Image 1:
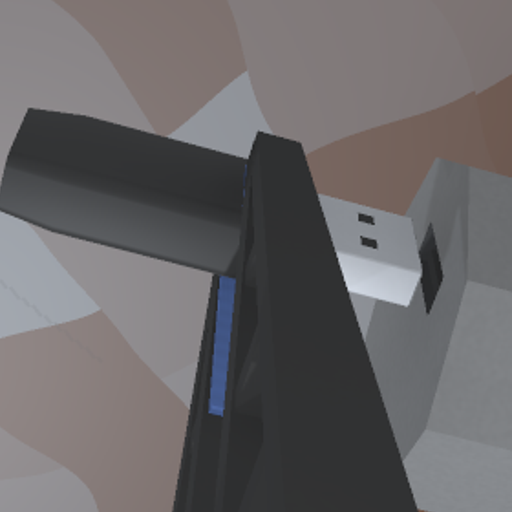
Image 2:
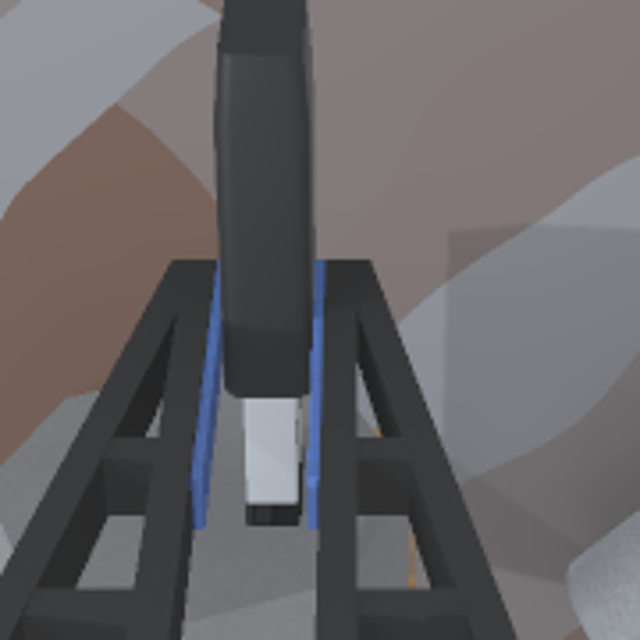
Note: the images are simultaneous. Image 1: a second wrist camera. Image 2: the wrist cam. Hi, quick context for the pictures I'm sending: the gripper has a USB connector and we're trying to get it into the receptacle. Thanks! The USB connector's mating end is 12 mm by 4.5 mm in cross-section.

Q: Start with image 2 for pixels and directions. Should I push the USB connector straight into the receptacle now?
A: Yes. It's lined up and straight, so guide it straight in.

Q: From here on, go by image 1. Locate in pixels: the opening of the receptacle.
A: [429, 267]

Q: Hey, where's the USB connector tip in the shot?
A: [411, 261]

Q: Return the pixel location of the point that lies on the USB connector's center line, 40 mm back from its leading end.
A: [45, 165]

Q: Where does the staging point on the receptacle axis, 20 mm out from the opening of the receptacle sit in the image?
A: [250, 220]

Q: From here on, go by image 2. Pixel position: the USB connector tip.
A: [274, 465]

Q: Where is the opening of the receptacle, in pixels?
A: [275, 483]

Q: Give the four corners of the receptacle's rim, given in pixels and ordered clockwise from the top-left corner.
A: [250, 444], [304, 444], [300, 526], [244, 526]

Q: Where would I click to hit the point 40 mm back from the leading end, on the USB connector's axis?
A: [264, 61]

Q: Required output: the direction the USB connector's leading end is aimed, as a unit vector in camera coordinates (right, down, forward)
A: [0.00, 0.86, 0.51]

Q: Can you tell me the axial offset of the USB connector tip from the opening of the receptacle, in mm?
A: 2.0 mm

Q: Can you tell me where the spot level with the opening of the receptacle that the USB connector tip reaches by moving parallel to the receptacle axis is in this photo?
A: [275, 482]

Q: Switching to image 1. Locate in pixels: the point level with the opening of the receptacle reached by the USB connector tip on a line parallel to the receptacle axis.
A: [429, 266]
